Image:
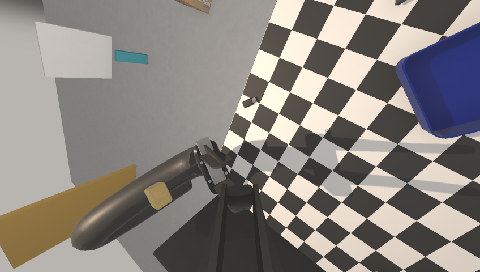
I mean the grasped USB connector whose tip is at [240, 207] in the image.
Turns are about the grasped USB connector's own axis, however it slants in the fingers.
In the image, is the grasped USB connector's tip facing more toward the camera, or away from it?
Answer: Away
